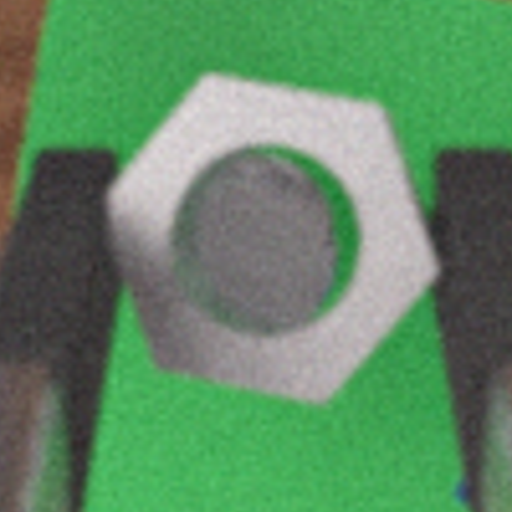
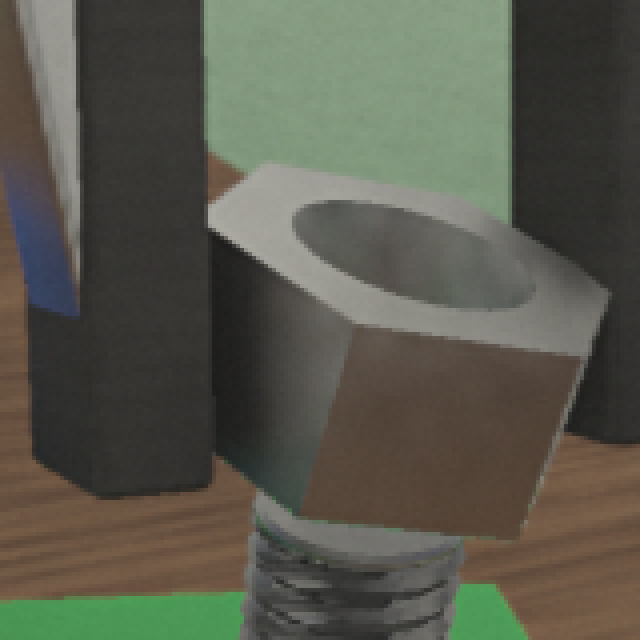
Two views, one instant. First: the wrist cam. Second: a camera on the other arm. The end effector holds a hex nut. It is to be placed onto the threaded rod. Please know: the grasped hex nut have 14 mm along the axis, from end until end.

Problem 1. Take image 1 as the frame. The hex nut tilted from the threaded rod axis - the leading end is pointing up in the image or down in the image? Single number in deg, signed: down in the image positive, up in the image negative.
+5.0
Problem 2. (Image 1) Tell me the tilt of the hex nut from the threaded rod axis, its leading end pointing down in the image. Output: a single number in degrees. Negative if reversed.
+5.0
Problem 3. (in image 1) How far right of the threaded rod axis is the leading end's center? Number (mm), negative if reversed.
+2.8
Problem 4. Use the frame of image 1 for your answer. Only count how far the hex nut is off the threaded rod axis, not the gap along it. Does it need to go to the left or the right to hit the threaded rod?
left
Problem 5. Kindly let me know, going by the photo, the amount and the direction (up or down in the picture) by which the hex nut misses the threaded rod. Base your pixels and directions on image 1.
Up, 3.3 mm
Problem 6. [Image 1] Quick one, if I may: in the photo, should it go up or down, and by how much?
Down, 3.3 mm
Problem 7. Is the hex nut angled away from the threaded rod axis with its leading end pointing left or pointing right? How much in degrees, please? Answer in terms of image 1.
7.5° right
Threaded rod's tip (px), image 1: (256, 258)
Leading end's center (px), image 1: (285, 233)
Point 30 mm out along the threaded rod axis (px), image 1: (252, 309)
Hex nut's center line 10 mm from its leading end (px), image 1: (271, 238)
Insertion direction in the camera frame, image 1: [0.00, -0.06, 1.00]
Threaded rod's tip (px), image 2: (361, 506)
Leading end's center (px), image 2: (358, 433)
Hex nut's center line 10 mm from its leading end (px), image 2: (399, 302)
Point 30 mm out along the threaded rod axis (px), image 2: (413, 100)
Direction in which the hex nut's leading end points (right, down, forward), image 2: [-0.27, 0.87, 0.41]
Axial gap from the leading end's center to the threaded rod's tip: 7.7 mm
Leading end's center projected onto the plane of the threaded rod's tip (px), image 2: (346, 532)
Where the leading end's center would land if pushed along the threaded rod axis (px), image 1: (285, 224)
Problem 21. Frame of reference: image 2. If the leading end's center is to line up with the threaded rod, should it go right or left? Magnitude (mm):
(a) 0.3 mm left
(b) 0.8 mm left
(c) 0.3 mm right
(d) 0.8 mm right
d
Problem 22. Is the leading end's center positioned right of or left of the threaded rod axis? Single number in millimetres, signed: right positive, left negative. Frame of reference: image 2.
-0.8
